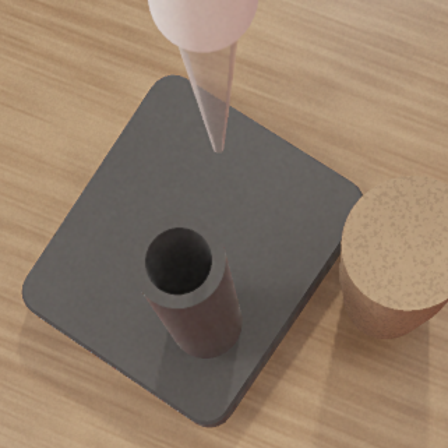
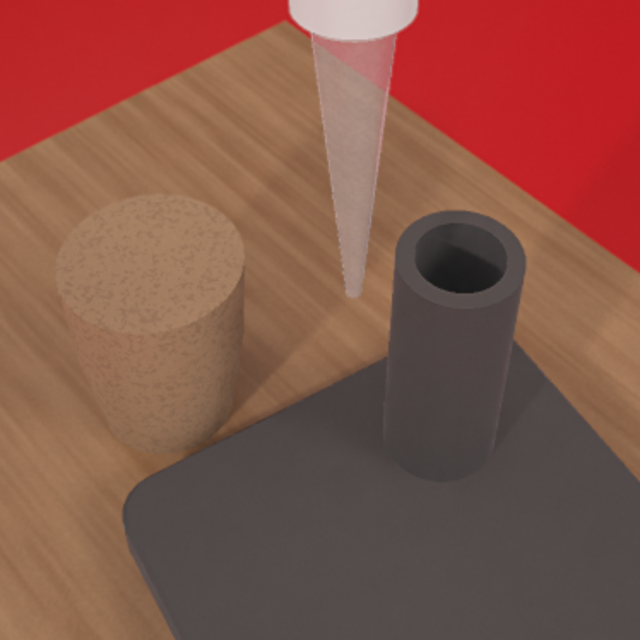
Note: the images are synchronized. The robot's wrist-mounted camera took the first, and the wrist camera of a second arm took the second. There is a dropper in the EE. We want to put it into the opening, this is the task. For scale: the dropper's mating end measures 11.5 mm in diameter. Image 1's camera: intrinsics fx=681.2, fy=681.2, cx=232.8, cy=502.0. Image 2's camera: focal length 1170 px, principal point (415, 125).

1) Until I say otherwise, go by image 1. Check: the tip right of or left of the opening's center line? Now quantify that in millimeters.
16.0 mm right

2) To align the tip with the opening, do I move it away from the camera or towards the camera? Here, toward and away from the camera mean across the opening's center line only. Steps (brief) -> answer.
Image 1: tip at (218, 147), opening at (178, 261)
Image 2: tip at (353, 292), opening at (460, 257)
Let g be the gap along the axis, d the offset away from image 1's camera, and s the offset to the right in image 1
s ≈ 16.0 mm
In image 1 it looks 17.3 mm out along the axis: 0.38 g + 0.92 d - 0.12 s = 17.3
In image 2 it looks -7.3 mm out along the axis: 0.68 g - 0.74 d - 0.03 s = -7.3
Solving: g = 8.8 mm, d = 17.3 mm
Answer: Towards

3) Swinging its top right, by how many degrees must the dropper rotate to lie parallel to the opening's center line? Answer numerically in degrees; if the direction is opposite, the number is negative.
-2

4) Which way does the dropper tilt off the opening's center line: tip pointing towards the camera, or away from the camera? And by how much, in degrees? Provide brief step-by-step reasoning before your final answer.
Tip at (218, 147)
30 mm back along its center line: (210, 69)
If it were straight, that would be at (199, 54)
The difference has a component of 17.3 px towards the camera
At about 5.61 px/mm, that's 17.3 / 5.61 = 3.1 mm
Its top leans asin(3.1 / 30) = 6° that way, so its tip points away from the camera
Answer: 6° away

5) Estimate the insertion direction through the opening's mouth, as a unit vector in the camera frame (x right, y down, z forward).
[0.09, 0.02, 1.00]

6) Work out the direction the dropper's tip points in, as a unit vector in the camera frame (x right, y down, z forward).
[0.02, -0.07, 1.00]

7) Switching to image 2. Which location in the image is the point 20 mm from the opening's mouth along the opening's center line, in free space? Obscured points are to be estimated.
(471, 170)

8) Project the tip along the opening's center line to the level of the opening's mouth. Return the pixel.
(352, 329)

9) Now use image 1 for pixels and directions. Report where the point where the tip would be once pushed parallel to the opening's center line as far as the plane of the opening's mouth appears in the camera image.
(222, 168)

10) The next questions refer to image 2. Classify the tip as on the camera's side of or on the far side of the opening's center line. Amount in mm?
16.9 mm to the camera's side

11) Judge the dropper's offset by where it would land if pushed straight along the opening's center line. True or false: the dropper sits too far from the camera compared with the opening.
False

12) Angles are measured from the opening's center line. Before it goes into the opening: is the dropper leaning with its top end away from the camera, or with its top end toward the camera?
away

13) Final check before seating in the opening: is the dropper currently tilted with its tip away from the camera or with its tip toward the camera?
It is tilted with its tip 6° toward the camera.
